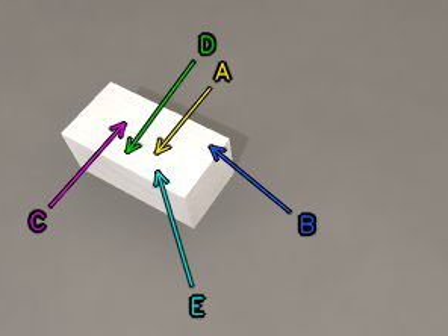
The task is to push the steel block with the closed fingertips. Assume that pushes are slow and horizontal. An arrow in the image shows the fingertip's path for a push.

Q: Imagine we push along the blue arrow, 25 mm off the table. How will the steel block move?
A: It slides, and turns counterclockwise by about 15° (seen from above).

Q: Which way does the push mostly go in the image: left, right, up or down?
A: left

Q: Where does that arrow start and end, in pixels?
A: From [289, 211] to [211, 147]
